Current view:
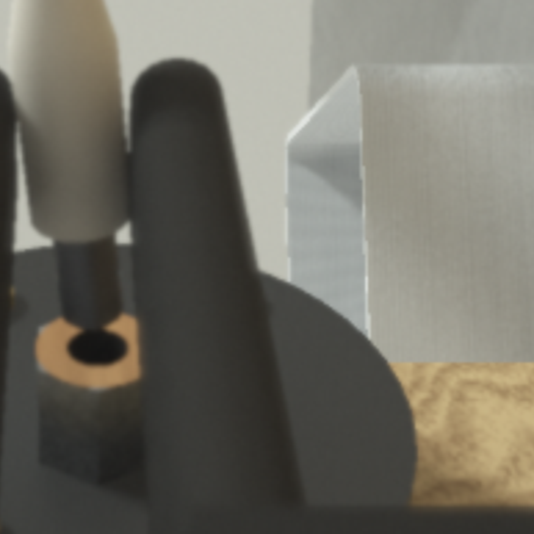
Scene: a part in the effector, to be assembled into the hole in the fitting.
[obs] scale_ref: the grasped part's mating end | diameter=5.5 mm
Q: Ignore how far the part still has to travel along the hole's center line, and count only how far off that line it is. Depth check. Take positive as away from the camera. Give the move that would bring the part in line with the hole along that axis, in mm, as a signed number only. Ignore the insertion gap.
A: +3.7

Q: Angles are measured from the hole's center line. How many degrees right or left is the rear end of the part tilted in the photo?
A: 5.6° left.

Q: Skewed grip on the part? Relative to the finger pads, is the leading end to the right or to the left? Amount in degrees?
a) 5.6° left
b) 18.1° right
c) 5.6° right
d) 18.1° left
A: c
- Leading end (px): (93, 318)
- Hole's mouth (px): (97, 347)
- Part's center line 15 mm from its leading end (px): (77, 173)
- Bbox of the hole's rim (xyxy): [66, 329, 128, 367]
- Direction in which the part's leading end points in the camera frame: [0.10, 0.88, 0.46]
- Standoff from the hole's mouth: 6.1 mm
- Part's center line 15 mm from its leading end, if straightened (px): (94, 172)
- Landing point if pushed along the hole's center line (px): (92, 372)
